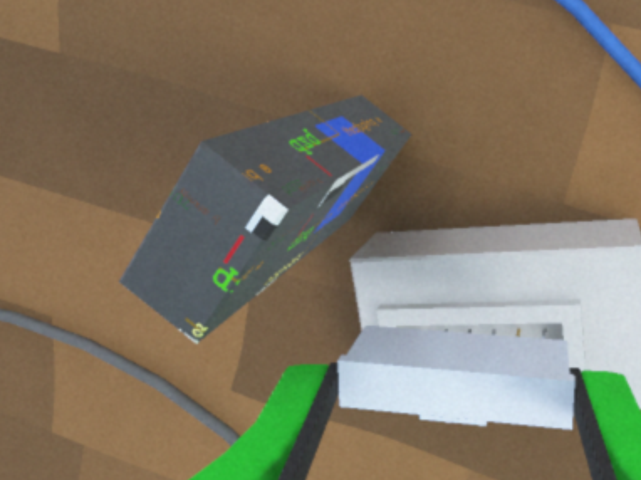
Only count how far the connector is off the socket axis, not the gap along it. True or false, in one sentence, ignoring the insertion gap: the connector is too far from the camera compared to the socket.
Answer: False, it is not too far from the camera.
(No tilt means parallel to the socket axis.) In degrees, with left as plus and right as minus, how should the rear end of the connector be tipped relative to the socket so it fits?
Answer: +2°
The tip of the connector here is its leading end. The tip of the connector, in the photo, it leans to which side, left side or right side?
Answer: left
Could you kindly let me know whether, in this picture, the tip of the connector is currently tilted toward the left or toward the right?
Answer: The tip is tilted toward the left.
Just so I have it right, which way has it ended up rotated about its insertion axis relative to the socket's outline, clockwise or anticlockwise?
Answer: Clockwise
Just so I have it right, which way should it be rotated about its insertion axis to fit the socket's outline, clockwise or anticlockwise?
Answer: Anticlockwise
